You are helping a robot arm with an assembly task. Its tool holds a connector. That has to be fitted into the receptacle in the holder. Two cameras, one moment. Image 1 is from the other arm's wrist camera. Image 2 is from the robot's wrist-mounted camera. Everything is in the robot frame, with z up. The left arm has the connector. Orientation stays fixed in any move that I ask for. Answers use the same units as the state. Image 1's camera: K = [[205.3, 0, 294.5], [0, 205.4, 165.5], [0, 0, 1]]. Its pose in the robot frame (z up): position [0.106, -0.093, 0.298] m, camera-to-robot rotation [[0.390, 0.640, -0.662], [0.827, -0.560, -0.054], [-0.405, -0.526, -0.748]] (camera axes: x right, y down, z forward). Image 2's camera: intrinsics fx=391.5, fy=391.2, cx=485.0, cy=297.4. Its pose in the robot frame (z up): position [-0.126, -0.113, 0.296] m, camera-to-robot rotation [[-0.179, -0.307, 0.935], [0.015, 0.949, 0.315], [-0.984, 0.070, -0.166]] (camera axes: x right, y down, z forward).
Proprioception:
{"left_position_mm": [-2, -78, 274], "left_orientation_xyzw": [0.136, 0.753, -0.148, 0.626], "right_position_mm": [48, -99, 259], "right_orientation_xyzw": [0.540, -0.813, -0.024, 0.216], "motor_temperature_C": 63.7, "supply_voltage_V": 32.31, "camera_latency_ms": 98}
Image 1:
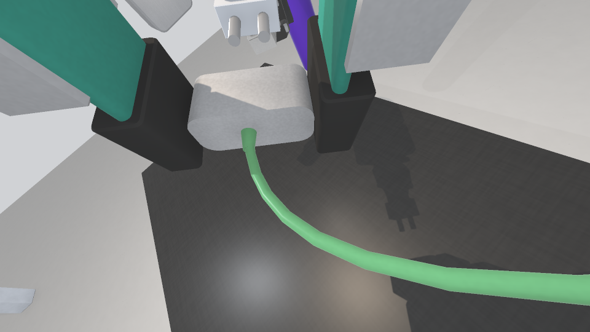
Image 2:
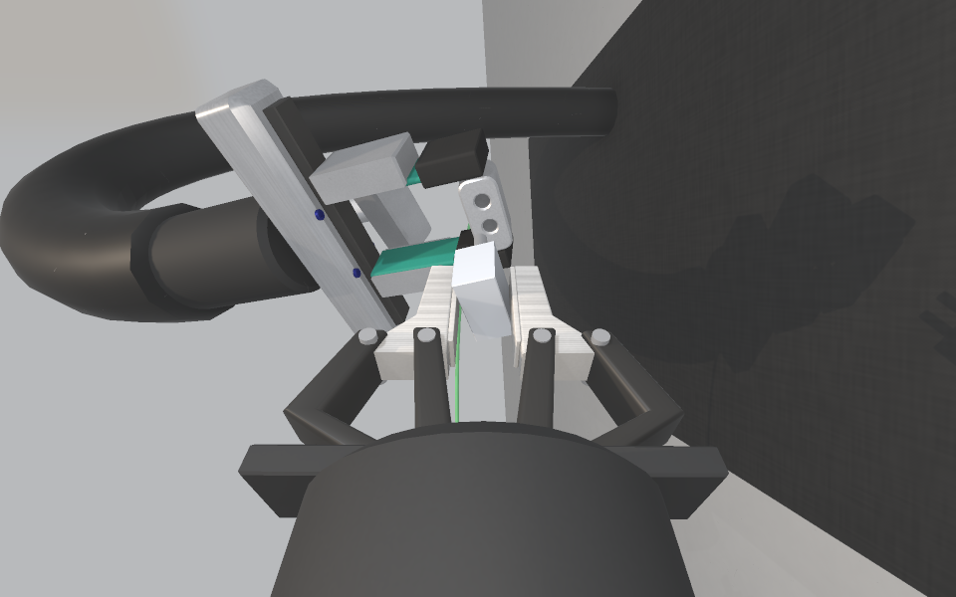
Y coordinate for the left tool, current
-78
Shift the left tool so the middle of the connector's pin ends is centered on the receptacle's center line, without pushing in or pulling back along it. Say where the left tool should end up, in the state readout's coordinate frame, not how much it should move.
[-2, -78, 274]
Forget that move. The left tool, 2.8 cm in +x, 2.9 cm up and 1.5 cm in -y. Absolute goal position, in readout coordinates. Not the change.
[26, -93, 303]
